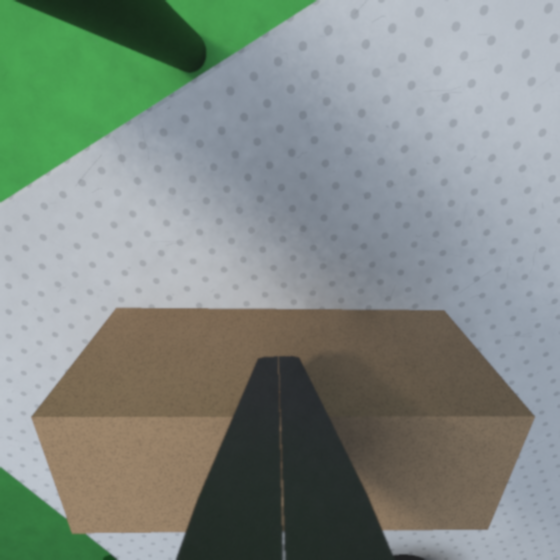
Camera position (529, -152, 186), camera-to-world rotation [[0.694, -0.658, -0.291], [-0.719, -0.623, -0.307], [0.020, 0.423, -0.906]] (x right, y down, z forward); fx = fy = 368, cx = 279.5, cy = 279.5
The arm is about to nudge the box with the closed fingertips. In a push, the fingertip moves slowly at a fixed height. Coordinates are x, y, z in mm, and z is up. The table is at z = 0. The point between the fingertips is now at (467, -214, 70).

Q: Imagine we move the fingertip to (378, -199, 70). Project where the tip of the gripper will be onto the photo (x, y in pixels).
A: (115, 458)

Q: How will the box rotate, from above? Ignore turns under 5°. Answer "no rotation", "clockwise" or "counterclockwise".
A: counterclockwise
